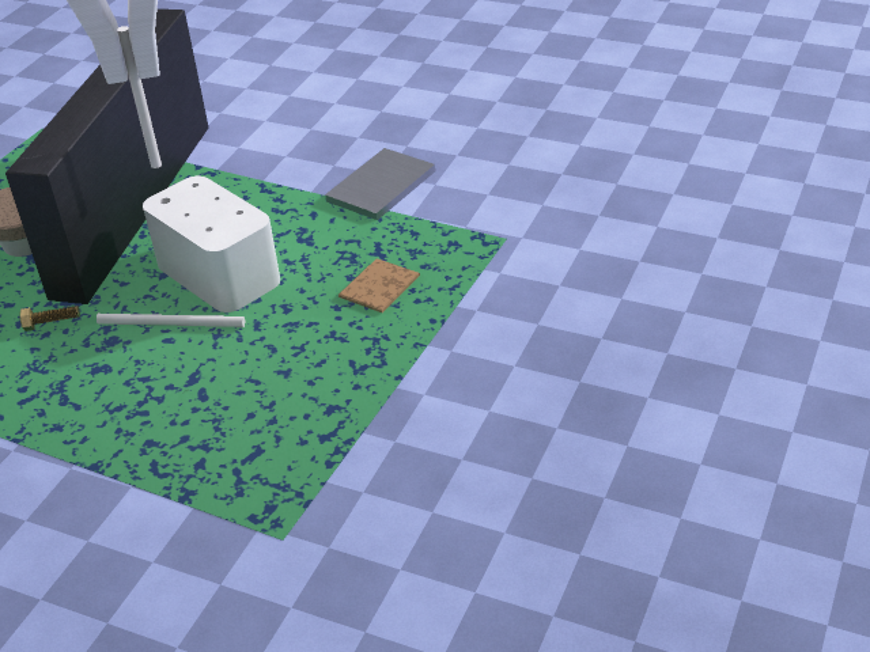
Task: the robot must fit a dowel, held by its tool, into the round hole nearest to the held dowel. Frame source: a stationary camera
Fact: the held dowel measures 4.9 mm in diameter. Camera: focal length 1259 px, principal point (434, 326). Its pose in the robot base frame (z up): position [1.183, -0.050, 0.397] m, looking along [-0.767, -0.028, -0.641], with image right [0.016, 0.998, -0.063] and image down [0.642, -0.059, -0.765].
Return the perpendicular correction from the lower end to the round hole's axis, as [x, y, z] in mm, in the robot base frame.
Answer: [0.0, 0.1, 0.0]
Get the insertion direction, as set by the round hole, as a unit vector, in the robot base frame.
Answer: [0.00, 0.00, -1.00]
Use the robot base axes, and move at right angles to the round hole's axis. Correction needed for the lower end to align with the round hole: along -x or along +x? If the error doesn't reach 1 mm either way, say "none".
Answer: none
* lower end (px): (156, 165)
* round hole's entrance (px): (165, 200)
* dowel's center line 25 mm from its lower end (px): (145, 119)
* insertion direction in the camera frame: [0.06, 0.76, 0.64]
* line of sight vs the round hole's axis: 58°
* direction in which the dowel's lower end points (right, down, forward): [0.06, 0.76, 0.65]
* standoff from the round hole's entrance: 0.020 m
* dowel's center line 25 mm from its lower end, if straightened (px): (145, 119)
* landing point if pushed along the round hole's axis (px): (164, 201)
